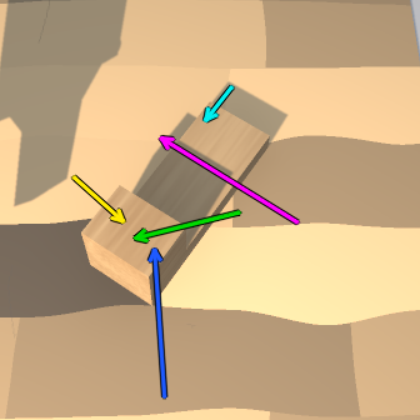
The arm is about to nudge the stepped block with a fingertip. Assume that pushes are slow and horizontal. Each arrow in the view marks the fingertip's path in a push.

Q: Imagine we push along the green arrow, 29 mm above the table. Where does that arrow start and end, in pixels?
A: From [238, 212] to [135, 238]

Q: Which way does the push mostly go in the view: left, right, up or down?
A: left

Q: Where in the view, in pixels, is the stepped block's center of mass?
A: [166, 213]

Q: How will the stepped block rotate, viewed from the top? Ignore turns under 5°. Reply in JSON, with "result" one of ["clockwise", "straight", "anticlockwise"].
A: {"result": "clockwise"}
